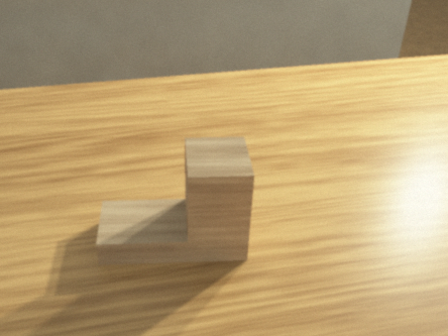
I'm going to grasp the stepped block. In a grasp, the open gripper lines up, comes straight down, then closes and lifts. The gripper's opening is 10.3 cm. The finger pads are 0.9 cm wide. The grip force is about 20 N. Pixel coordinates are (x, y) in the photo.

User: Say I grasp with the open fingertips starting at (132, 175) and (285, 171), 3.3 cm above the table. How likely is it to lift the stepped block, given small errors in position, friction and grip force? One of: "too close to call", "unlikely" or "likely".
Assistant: too close to call
